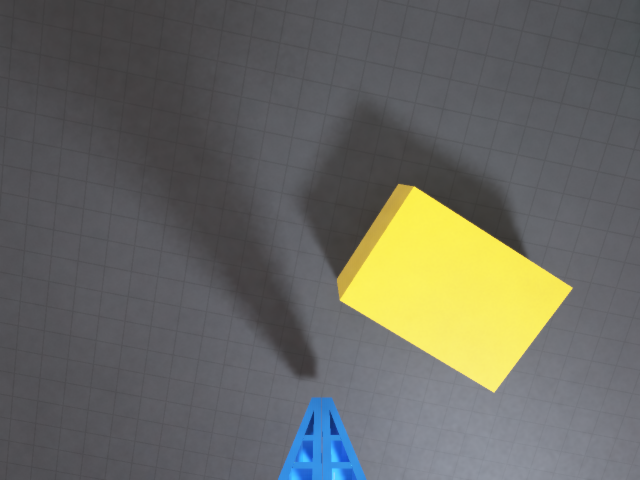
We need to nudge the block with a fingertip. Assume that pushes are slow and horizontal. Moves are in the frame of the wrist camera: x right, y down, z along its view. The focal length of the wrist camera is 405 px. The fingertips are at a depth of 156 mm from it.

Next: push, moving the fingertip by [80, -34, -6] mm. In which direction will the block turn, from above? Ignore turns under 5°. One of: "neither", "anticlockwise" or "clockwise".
anticlockwise

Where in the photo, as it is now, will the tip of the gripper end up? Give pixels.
[537, 323]

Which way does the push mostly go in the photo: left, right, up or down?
right

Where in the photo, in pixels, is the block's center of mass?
[444, 283]

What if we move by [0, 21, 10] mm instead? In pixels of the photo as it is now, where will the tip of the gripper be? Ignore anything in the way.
[321, 448]

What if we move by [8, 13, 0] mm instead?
[342, 441]
